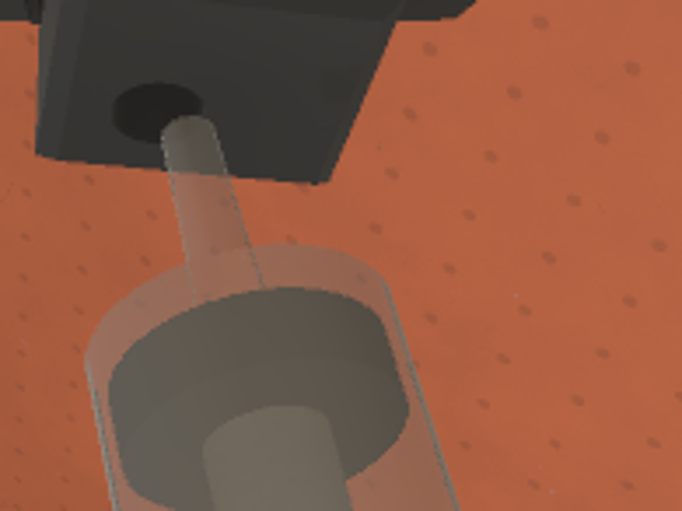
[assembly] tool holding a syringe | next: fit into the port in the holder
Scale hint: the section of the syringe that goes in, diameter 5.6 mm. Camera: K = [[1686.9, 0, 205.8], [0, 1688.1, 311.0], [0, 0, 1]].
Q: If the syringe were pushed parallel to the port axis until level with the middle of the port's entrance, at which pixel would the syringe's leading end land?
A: (187, 104)
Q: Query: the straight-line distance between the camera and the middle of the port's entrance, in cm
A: 14.3 cm
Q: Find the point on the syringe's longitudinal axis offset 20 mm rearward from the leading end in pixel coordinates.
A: (238, 331)
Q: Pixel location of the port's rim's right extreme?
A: (206, 113)
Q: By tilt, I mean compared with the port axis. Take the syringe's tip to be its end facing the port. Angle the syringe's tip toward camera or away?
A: toward
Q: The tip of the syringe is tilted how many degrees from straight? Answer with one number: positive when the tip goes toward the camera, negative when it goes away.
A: -3°
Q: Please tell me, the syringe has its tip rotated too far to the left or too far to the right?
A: Too far to the left.
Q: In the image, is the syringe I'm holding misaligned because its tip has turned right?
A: No
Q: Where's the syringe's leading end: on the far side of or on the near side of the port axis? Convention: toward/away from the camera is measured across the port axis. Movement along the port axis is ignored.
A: near side
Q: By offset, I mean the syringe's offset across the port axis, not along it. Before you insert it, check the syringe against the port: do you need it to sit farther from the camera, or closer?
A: Farther
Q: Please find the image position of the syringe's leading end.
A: (187, 134)
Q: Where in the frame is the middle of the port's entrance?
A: (158, 113)
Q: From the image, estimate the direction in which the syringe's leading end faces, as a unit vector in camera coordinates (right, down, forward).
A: [-0.20, -0.81, 0.55]
